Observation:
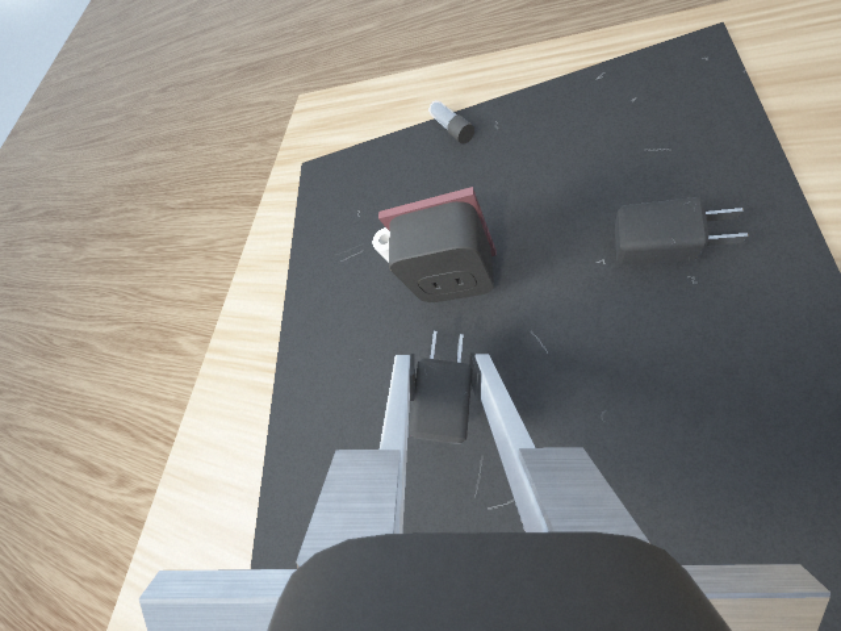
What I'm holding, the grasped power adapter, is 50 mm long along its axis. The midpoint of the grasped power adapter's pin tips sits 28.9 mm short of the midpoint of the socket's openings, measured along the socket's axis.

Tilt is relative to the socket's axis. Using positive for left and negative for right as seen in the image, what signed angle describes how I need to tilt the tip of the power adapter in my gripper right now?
9°
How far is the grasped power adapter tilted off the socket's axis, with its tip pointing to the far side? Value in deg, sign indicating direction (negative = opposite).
1
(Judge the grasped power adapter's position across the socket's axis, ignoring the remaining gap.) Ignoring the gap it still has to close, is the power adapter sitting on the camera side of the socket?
Yes
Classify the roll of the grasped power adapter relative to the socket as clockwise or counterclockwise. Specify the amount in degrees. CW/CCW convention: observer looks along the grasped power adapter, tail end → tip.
clockwise, 21°
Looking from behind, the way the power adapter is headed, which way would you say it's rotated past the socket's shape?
Clockwise.
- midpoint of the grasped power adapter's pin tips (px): (448, 333)
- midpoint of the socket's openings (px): (447, 283)
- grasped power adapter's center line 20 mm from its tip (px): (443, 374)
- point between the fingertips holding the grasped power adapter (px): (442, 365)
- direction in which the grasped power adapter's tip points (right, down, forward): [0.13, -0.92, 0.36]
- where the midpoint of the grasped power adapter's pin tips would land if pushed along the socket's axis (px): (445, 280)
